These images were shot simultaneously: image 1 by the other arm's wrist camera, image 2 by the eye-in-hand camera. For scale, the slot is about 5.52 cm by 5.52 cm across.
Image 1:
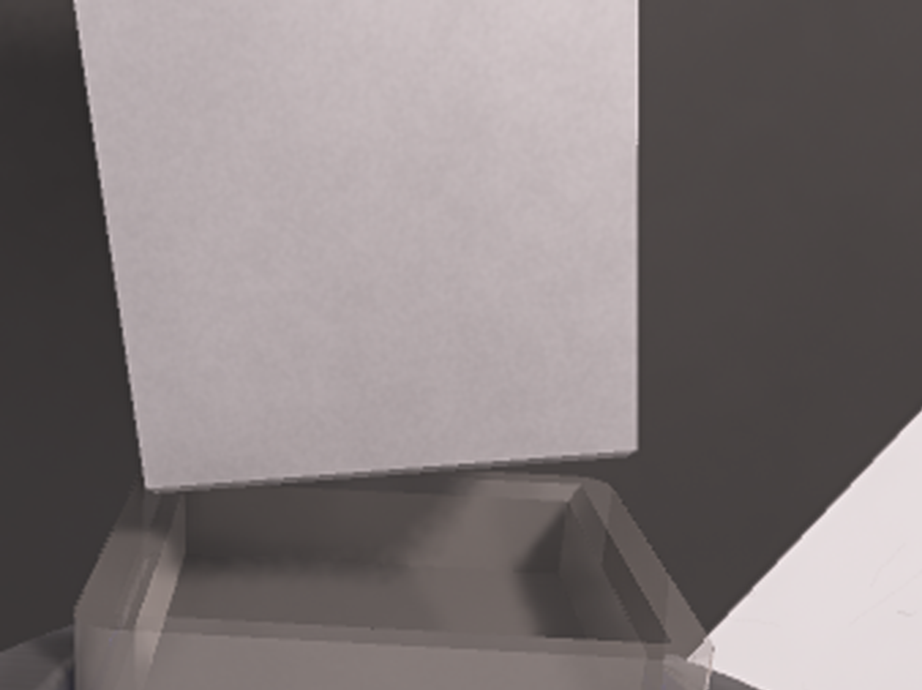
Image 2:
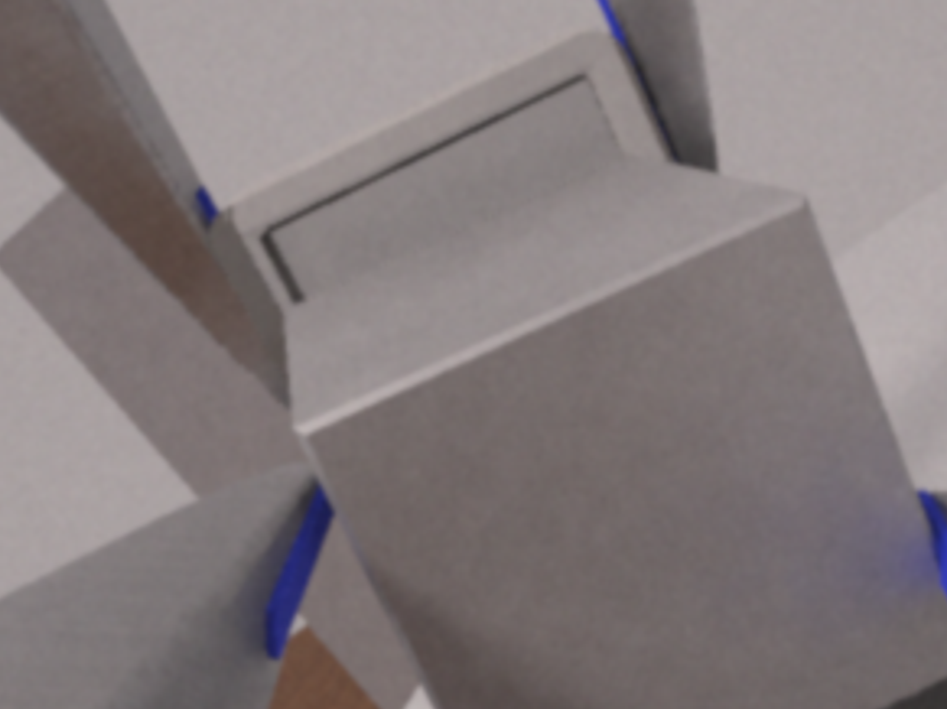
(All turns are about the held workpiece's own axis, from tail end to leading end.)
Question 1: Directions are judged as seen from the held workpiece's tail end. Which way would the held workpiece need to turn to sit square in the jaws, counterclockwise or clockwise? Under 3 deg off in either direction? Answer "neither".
Clockwise
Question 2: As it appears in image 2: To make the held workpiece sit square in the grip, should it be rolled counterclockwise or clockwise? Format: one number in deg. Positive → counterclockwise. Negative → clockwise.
-26
